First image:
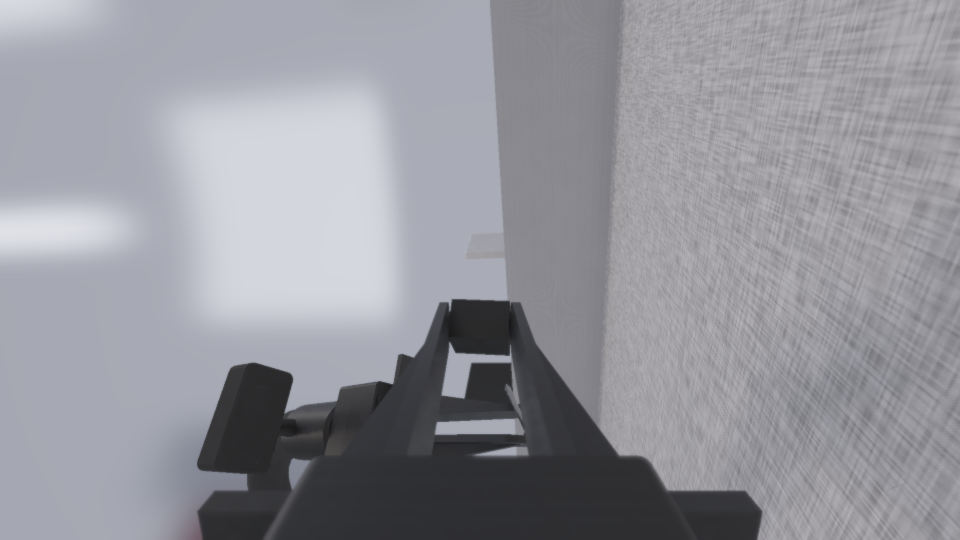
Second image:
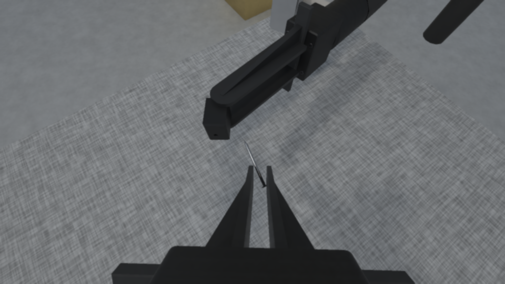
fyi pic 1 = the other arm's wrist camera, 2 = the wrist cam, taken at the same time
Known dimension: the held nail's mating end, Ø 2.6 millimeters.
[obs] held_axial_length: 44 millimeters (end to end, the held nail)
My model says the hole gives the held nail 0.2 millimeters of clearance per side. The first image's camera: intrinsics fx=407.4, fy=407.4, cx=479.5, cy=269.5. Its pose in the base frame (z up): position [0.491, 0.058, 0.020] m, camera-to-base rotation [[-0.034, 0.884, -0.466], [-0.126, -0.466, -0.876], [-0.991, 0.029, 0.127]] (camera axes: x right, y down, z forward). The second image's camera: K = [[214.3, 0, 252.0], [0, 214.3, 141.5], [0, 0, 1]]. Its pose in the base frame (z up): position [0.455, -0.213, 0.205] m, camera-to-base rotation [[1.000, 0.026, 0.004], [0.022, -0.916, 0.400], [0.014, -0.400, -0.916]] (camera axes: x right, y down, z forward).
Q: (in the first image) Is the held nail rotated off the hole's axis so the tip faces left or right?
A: Left
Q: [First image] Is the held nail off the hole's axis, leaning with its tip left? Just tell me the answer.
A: Yes
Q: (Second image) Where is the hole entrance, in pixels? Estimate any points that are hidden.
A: (215, 135)
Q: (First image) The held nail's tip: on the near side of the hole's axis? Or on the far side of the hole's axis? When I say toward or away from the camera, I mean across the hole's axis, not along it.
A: Near side
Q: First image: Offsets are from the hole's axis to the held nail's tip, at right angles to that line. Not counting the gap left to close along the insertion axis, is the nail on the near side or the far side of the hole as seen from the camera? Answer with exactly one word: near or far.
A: near
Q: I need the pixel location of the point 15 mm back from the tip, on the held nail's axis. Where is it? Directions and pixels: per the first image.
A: (514, 403)
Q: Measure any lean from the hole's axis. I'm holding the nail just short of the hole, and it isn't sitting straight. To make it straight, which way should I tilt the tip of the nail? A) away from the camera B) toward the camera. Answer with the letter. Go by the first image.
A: B
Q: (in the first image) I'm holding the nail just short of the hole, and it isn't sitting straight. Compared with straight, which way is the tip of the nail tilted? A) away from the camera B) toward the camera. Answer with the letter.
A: A
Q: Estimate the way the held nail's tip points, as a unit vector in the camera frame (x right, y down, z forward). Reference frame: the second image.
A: [-0.41, -0.90, 0.15]
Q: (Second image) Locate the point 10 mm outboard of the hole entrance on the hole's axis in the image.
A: (214, 146)
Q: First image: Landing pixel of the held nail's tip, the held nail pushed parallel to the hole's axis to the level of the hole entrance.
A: (506, 384)
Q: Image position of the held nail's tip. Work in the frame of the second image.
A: (244, 140)
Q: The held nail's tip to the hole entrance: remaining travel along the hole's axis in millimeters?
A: 0 mm
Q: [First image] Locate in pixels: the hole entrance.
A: (490, 335)
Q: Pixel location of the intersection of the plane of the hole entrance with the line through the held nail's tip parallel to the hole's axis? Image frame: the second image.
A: (244, 140)
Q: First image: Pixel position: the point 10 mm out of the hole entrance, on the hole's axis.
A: (491, 341)
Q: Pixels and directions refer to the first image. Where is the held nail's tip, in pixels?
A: (506, 384)
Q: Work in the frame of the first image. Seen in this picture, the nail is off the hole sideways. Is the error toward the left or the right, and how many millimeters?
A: Toward the right, 3 mm
